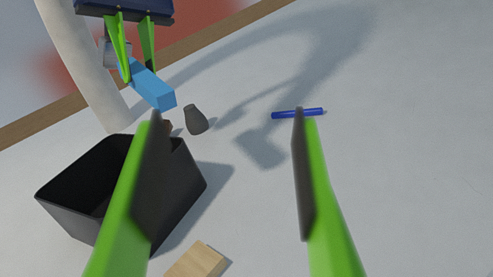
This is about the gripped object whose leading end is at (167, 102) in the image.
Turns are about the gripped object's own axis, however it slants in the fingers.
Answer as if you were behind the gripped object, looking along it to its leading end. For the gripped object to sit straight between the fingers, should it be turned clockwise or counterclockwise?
counterclockwise
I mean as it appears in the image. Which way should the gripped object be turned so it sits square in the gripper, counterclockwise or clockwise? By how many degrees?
22° clockwise
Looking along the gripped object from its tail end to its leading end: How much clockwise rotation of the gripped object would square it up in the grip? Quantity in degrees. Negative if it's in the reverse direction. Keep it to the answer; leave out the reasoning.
-22
